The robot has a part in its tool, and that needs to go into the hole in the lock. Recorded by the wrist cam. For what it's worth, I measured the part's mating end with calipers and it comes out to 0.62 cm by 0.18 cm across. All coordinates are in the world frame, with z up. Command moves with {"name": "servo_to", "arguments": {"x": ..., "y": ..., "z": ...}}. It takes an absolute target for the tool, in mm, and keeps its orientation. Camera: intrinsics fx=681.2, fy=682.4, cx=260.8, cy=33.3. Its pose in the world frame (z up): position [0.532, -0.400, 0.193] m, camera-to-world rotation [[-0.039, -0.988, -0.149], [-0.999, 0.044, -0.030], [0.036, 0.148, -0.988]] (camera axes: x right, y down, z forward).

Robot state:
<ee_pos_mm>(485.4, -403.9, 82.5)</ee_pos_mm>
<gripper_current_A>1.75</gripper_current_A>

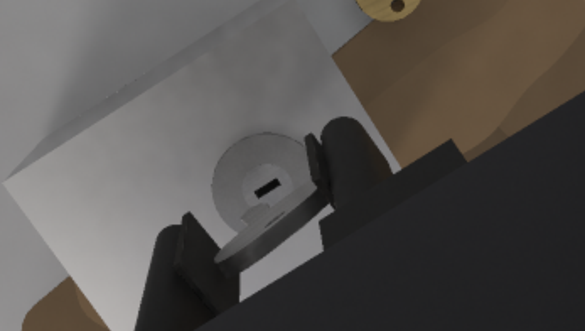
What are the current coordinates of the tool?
(485.4, -403.9, 82.5)

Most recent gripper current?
1.75 A

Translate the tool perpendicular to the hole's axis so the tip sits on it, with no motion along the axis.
{"name": "servo_to", "arguments": {"x": 487.4, "y": -407.8, "z": 82.5}}
